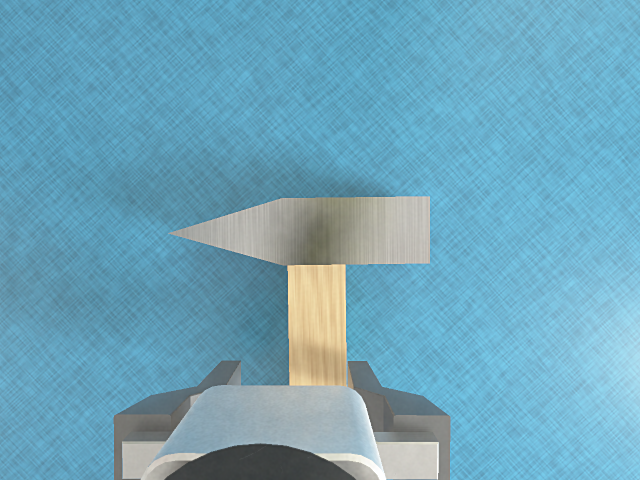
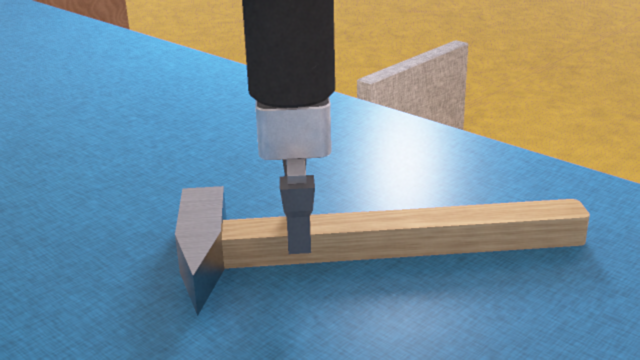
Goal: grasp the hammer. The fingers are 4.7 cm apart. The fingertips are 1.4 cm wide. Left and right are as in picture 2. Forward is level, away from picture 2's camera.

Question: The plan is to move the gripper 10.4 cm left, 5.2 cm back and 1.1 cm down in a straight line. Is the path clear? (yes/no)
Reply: no
